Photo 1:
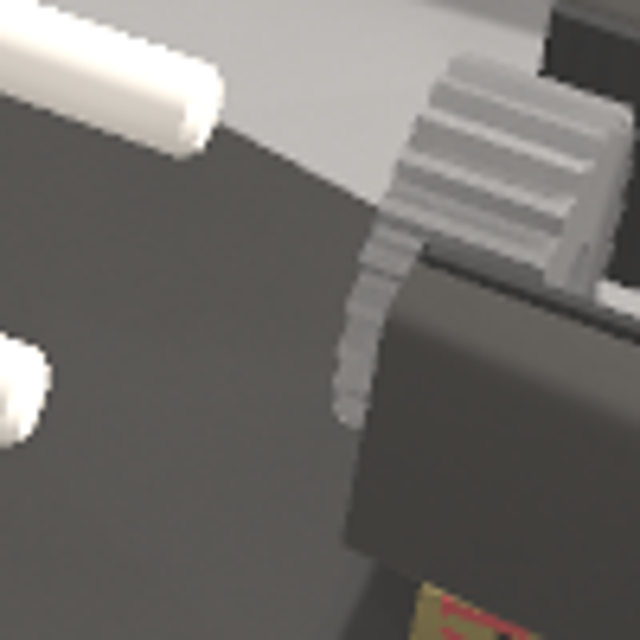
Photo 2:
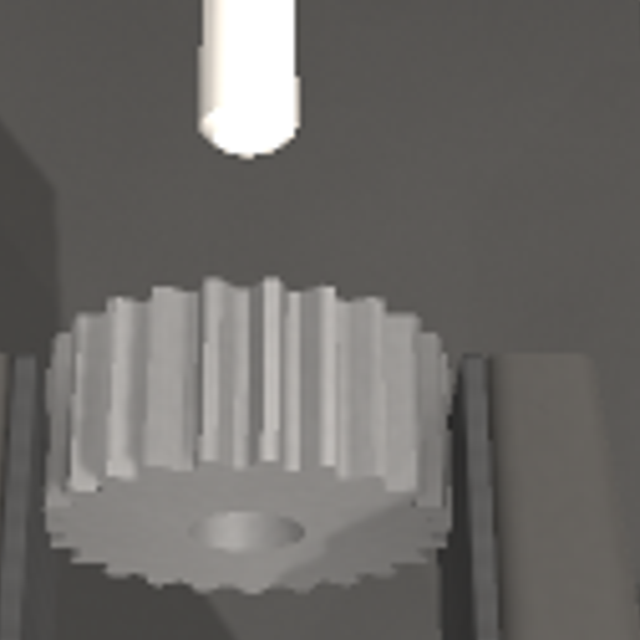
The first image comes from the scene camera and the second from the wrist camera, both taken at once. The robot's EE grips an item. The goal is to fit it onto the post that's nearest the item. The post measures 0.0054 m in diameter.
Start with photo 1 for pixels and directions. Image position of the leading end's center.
[404, 236]
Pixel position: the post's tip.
[209, 116]
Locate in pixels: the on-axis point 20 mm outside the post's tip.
[552, 240]
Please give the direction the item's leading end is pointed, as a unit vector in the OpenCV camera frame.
[-0.87, -0.28, 0.40]
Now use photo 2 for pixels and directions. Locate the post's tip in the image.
[248, 138]
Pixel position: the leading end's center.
[249, 362]
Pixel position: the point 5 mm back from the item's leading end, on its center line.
[248, 450]
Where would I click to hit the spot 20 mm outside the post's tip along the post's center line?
[245, 483]
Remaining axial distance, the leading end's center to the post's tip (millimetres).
12.0 mm
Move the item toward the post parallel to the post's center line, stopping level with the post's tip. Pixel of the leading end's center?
[250, 168]
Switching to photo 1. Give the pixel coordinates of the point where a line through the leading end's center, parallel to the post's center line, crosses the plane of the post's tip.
[203, 162]
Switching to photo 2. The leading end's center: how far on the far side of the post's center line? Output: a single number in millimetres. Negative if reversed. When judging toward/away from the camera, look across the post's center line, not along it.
+3.6
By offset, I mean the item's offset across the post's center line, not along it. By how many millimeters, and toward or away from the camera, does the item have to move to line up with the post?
3.6 mm toward the camera.
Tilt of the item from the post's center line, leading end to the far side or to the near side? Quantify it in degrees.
Far side, 1 degree
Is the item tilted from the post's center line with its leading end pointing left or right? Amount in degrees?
Right, 1 degree
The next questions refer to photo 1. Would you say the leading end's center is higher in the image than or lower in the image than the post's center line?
Lower
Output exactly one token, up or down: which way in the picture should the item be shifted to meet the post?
up
